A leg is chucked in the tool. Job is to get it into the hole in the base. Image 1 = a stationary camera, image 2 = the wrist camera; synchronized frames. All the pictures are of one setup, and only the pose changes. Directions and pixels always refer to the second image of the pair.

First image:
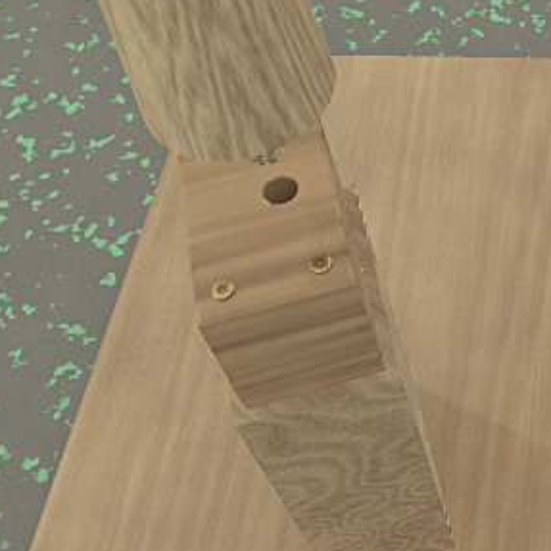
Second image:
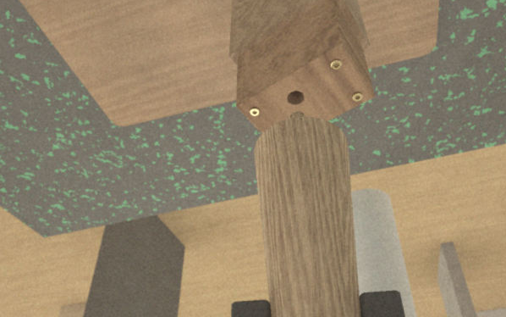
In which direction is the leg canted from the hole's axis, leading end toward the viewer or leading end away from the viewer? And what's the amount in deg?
0°
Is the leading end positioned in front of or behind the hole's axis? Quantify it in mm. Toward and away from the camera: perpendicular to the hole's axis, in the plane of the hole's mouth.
0 mm
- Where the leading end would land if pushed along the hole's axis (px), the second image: (295, 98)
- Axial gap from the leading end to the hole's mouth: 11 mm

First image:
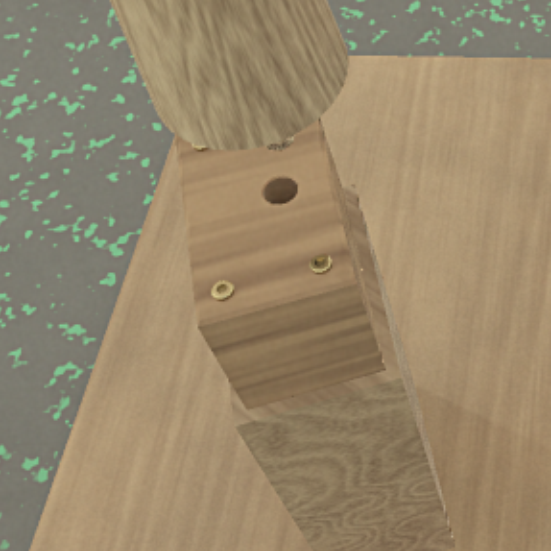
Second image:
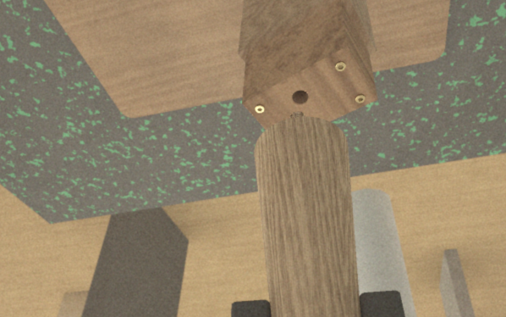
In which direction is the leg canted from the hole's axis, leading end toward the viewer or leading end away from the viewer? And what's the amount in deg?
0°
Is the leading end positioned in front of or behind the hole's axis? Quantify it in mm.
In front, 3 mm
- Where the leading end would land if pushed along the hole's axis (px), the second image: (297, 91)
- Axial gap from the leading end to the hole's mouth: 15 mm

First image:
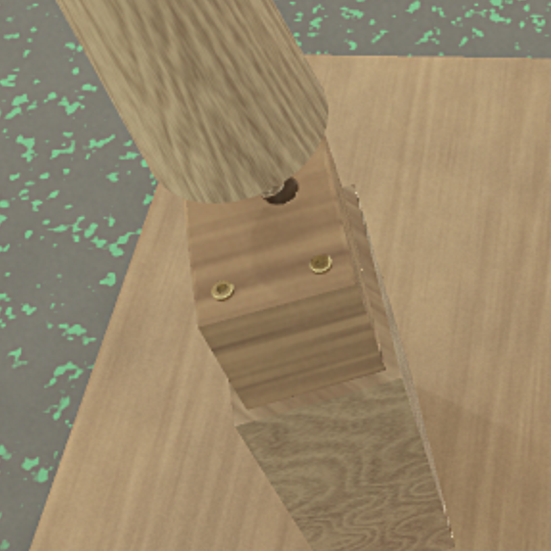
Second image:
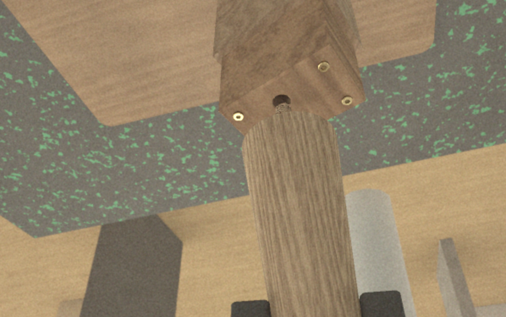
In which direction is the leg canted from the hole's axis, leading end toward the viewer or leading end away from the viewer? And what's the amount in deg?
Toward, 3°
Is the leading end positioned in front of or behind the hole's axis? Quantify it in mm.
Behind, 1 mm
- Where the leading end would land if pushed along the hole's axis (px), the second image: (283, 105)
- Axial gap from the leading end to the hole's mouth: 2 mm

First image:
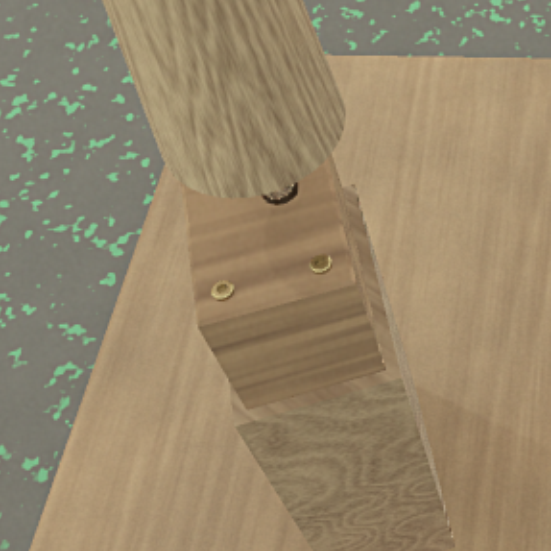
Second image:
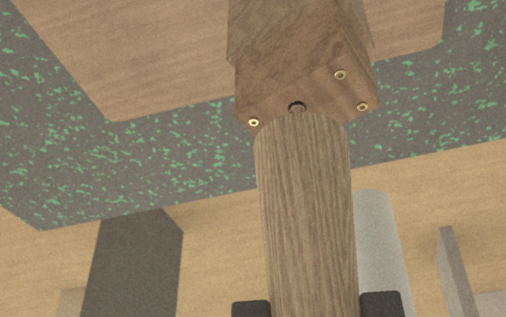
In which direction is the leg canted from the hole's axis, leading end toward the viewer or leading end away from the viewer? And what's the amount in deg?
0°
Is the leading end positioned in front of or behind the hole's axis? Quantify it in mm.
0 mm
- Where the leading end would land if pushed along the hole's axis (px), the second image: (297, 108)
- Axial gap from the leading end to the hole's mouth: 1 mm

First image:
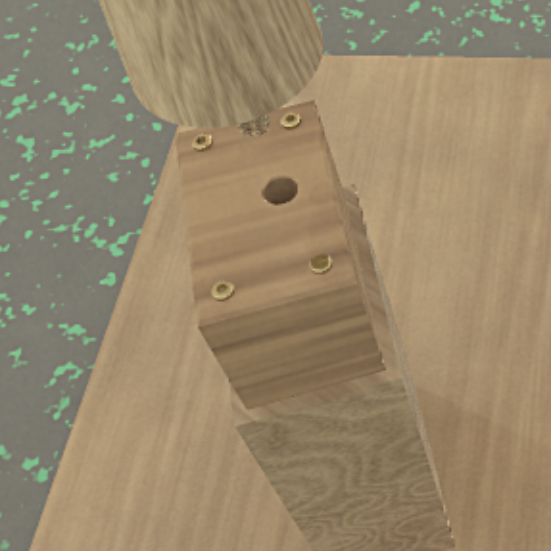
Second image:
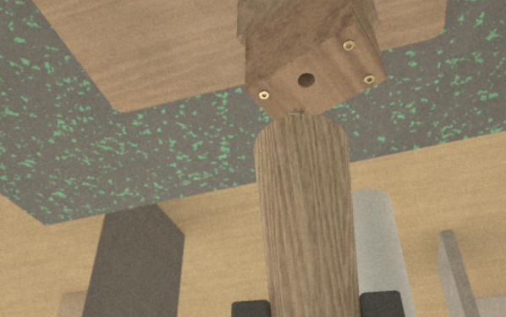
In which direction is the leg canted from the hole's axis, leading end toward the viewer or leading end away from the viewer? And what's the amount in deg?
0°
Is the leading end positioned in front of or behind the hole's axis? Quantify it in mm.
Behind, 3 mm
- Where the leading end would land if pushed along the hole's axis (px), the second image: (295, 89)
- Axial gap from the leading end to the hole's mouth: 13 mm

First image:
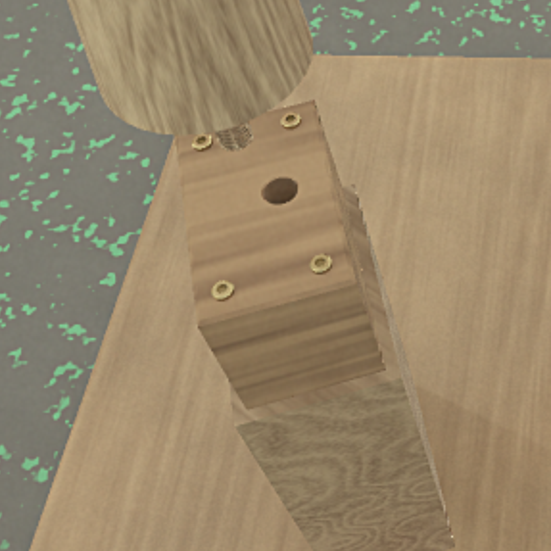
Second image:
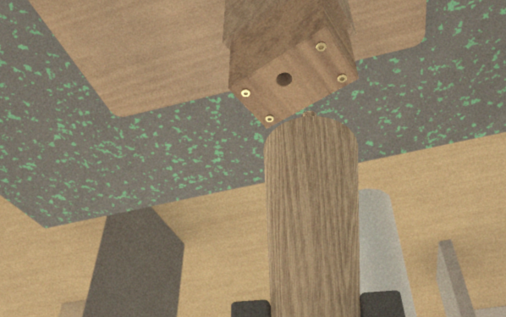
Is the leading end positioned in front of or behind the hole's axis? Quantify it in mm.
In front, 2 mm
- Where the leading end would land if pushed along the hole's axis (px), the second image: (304, 74)
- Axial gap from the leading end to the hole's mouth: 26 mm
